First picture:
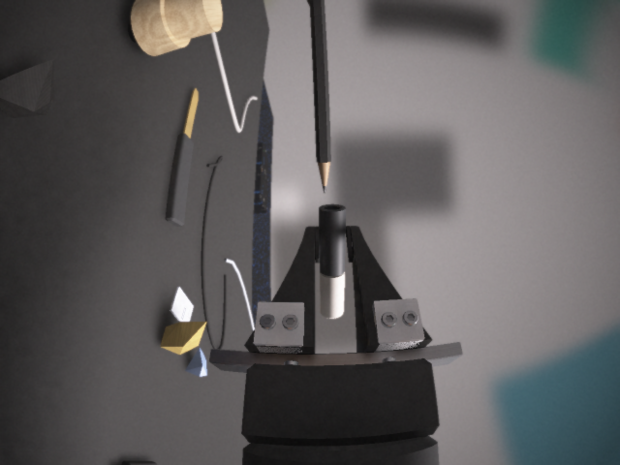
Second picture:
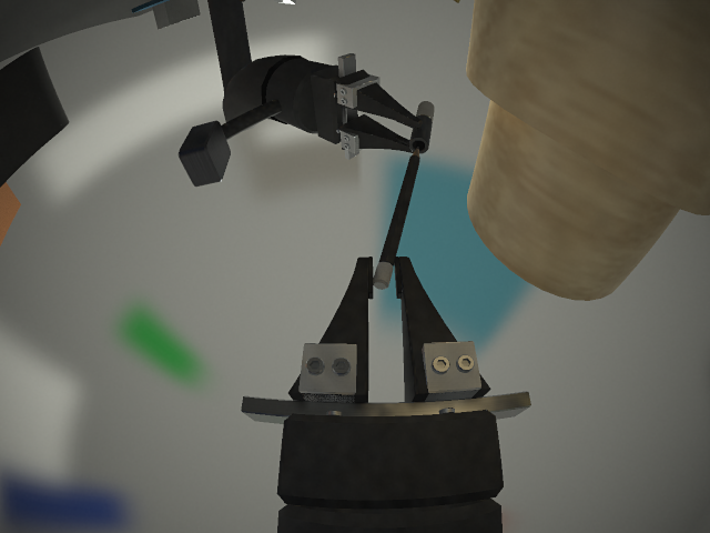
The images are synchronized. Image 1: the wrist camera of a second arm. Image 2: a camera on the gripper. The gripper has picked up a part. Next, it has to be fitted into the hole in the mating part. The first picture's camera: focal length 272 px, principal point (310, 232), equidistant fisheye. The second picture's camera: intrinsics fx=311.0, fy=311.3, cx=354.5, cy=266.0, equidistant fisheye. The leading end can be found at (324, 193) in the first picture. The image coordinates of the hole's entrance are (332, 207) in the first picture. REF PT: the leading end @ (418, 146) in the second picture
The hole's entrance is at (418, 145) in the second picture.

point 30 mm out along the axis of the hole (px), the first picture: (331, 148)
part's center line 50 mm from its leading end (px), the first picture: (321, 92)
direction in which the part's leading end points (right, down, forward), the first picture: [0.04, 0.93, 0.36]
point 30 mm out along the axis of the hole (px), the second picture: (413, 170)
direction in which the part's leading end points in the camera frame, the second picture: [0.28, -0.78, 0.55]
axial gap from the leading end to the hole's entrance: 7.4 mm
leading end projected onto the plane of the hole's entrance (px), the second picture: (419, 141)
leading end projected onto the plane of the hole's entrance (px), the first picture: (324, 207)
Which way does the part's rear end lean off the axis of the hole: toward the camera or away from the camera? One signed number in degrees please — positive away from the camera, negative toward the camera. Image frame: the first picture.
-1
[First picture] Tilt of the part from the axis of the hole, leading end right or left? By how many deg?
right, 1 degree
